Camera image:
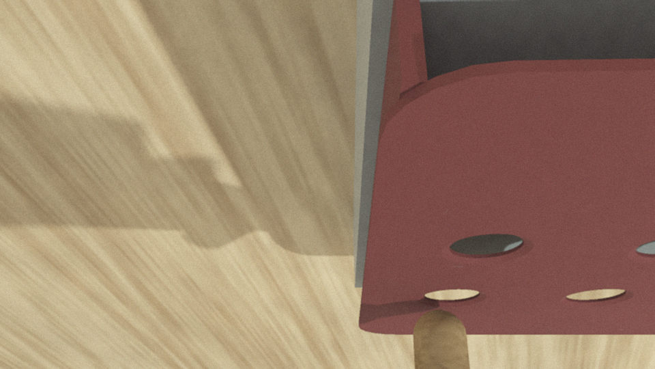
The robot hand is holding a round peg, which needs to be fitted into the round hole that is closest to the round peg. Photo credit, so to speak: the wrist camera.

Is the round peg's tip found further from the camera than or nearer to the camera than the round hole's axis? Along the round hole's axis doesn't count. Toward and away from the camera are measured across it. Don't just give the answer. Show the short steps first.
Tip at (437, 310), round hole at (452, 298)
Gap along the axis ≈ 2.1 mm
Pushed straight in, it lands at (437, 302)
Its miss has a component of 3.4 px further from the camera
Scale that way ≈ 0.92 px/mm
Offset = 3.4 / 0.92 = 3.7 mm
Answer: Further
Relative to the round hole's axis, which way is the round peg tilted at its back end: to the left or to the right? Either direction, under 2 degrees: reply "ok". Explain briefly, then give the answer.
Tip at (437, 310)
10 mm back along its center line: (440, 348)
If it were straight, that would be at (441, 348)
The difference has a component of 0.6 px to the left
At about 3.82 px/mm, that's 0.6 / 3.82 = 0.2 mm
Its back end leans asin(0.2 / 10) = 1° that way, so its tip points to the right
Answer: ok
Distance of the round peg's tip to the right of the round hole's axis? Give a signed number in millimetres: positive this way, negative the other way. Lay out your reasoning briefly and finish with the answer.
Tip at (437, 310), round hole at (452, 298)
Gap along the axis ≈ 2.1 mm
Pushed straight in, it lands at (437, 302)
Its miss has a component of 15.3 px to the left
Scale that way ≈ 3.74 px/mm
Offset = 15.3 / 3.74 = 4.1 mm
Answer: -4.1
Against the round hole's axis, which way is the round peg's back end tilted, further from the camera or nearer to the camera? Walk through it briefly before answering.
If it were straight, the round peg would be seen about 77° from end-on
It's seen about 79° from end-on
Its back end leans 79 - 77 = 2° further from the camera, so its tip points nearer to the camera
Answer: Further
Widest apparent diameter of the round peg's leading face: 10 px
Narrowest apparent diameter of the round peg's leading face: 2 px
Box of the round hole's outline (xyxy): [424, 291, 480, 305]
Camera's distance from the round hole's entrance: 14.8 cm
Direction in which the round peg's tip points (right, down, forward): [0.01, -0.91, 0.42]
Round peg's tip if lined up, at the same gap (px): (452, 306)
